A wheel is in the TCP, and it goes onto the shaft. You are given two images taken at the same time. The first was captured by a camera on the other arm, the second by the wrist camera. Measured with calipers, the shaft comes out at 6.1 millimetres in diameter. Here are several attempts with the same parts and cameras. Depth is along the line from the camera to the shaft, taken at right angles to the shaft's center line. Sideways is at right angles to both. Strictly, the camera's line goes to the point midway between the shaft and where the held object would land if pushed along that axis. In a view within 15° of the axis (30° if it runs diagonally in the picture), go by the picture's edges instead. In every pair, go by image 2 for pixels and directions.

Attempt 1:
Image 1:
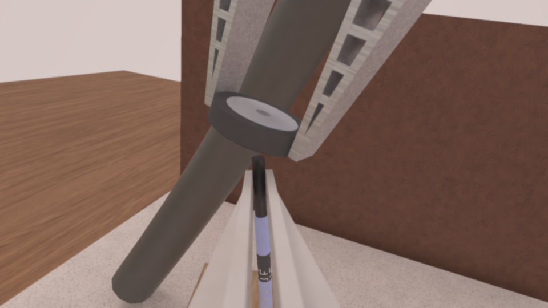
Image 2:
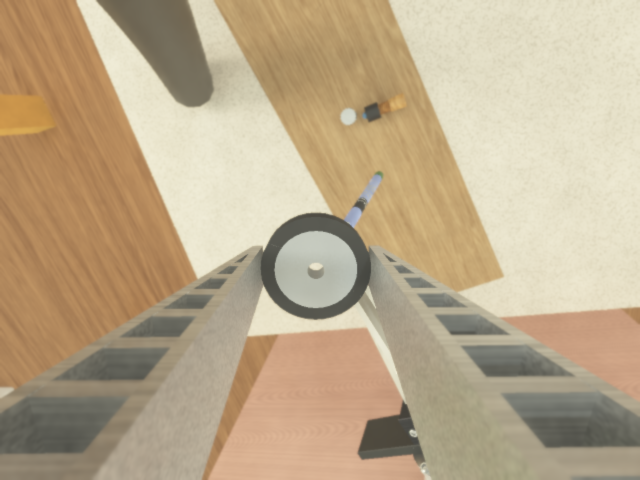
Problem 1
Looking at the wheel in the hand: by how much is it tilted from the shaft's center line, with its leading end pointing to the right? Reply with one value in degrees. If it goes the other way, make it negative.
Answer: -12
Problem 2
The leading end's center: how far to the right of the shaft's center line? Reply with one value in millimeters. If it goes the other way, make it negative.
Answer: -3.1
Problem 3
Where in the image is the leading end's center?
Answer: (315, 262)

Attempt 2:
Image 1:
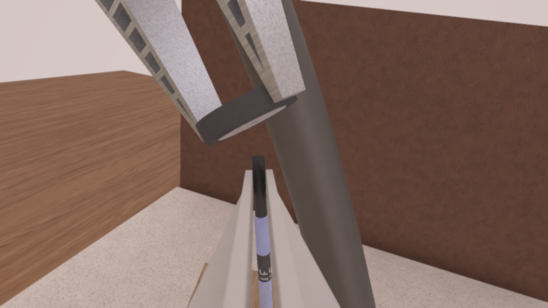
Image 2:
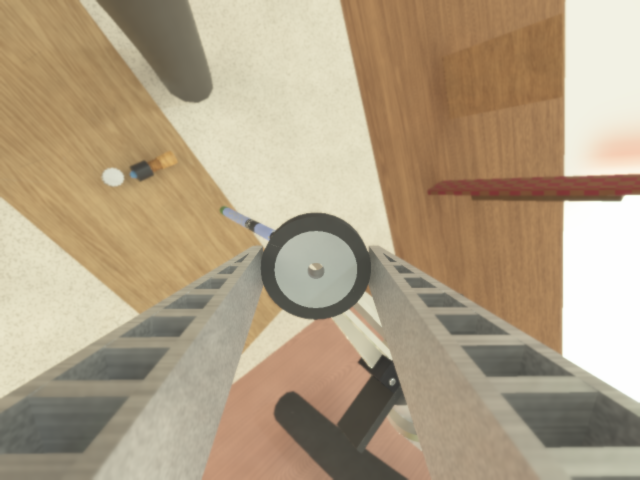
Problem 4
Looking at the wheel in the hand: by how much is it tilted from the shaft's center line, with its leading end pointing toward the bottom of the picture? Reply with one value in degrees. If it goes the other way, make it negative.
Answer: -18
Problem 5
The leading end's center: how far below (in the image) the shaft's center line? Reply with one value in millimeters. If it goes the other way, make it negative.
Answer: 1.5
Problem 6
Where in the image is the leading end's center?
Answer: (315, 262)

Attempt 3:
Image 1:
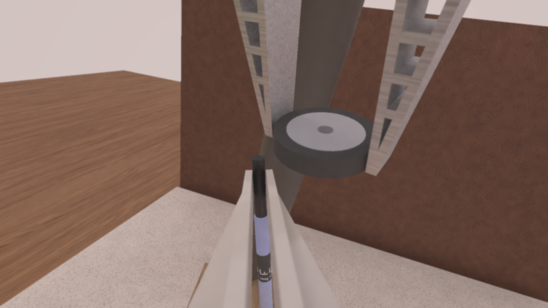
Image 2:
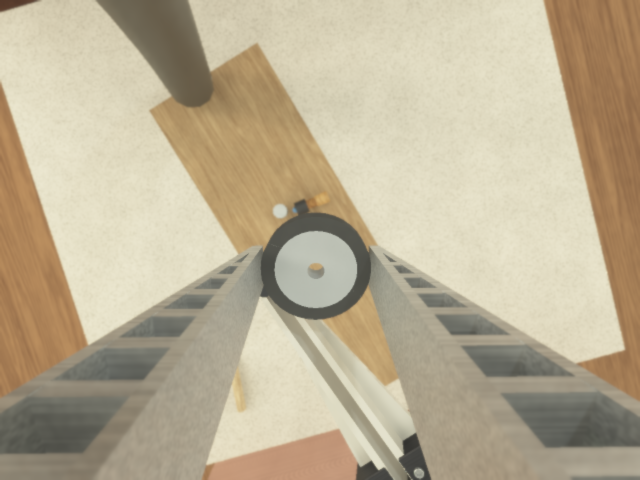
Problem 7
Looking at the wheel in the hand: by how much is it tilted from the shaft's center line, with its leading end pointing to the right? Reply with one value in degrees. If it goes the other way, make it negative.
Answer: -8
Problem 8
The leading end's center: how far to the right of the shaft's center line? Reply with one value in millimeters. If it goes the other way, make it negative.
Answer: 25.4
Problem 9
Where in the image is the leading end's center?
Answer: (315, 262)
